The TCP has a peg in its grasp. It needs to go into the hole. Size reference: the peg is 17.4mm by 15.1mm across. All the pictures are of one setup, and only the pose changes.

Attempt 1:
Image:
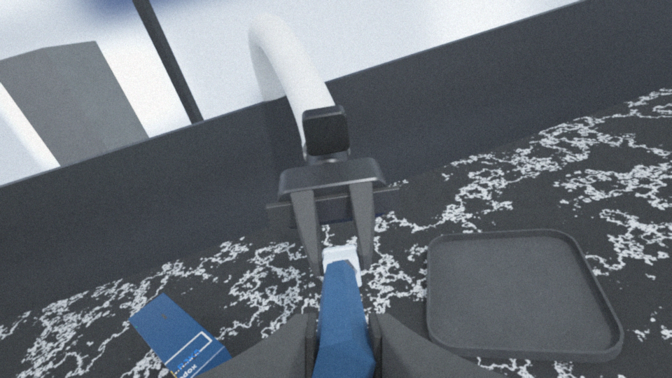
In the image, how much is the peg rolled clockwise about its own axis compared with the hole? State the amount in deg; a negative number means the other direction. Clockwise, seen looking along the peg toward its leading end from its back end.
-7
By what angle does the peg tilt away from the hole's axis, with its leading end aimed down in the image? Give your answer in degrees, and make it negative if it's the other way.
0
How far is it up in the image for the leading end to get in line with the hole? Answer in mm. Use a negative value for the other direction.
-4.3
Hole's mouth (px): (342, 273)

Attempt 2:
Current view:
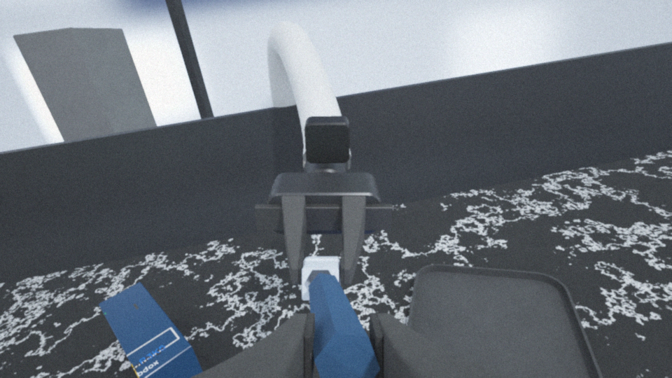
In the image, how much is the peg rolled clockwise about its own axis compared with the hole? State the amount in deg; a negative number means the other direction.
10
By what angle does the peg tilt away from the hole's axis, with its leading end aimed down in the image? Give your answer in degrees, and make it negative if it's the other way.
2
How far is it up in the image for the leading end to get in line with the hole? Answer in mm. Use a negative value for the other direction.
-0.7
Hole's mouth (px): (320, 284)

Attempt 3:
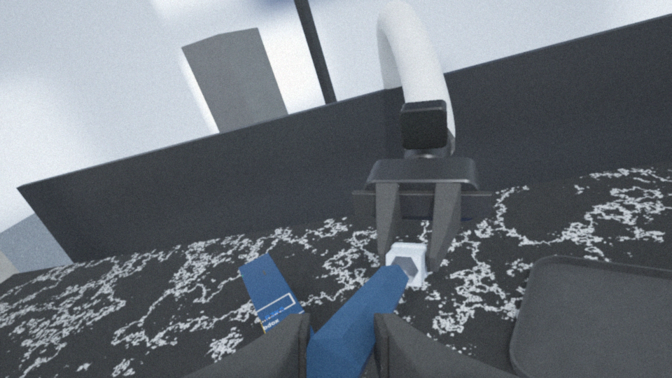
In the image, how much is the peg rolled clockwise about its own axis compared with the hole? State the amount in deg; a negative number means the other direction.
-10
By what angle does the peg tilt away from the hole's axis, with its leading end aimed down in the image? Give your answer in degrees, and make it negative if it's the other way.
2
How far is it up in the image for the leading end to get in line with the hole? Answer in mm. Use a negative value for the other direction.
-1.7
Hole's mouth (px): (403, 269)

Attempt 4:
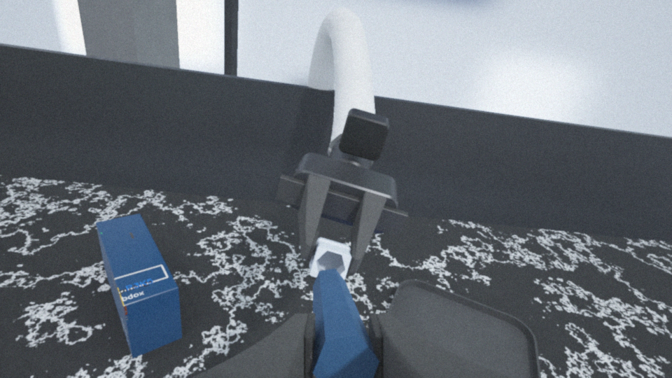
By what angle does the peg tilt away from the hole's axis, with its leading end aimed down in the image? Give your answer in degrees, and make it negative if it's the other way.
2
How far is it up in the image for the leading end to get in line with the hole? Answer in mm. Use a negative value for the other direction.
5.0
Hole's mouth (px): (330, 265)

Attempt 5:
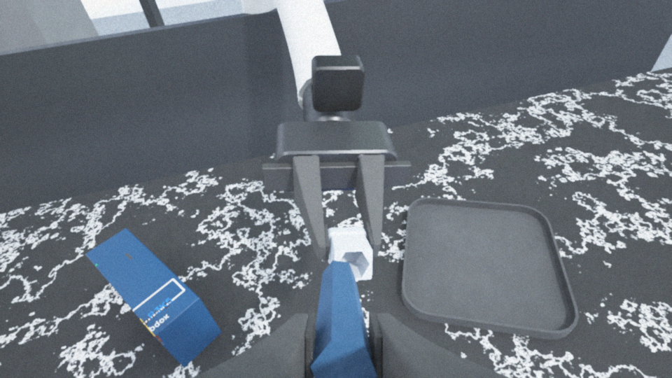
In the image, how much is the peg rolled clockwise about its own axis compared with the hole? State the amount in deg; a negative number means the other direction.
9
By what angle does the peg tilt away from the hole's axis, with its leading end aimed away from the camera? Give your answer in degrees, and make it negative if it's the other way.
14
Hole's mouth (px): (353, 265)

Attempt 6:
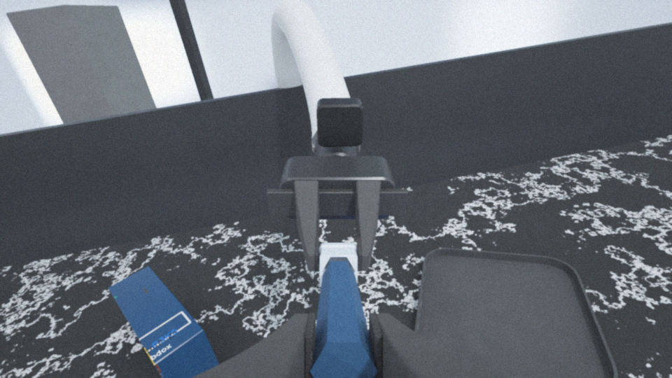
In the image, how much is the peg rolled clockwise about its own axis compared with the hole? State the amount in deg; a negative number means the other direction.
0
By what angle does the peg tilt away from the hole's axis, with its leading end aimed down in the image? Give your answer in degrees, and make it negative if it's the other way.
0
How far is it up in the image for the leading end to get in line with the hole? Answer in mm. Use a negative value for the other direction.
0.0
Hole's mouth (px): (338, 271)

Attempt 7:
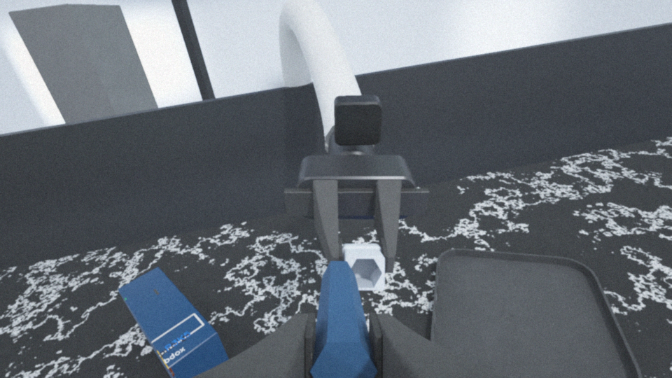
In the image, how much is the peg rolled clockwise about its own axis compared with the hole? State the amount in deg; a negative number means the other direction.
0
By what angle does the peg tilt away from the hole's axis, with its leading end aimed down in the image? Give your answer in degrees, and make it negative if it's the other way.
0
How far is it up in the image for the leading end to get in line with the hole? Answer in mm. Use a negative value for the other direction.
0.4
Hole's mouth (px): (365, 273)

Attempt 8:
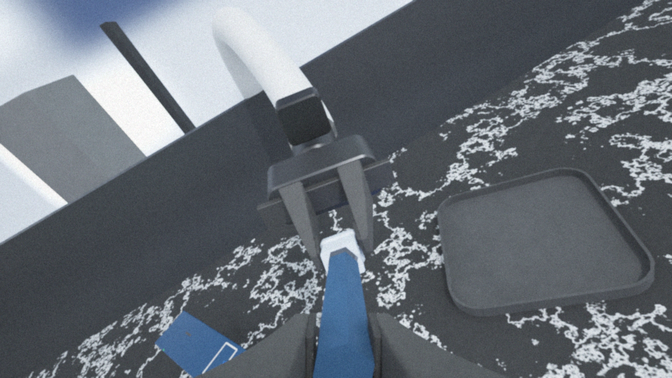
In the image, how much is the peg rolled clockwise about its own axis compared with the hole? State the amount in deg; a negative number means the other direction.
0
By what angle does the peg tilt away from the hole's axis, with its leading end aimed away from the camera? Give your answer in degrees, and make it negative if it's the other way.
0
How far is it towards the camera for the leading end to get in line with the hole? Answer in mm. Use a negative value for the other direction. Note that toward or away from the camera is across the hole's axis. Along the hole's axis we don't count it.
-0.3
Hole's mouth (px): (342, 262)
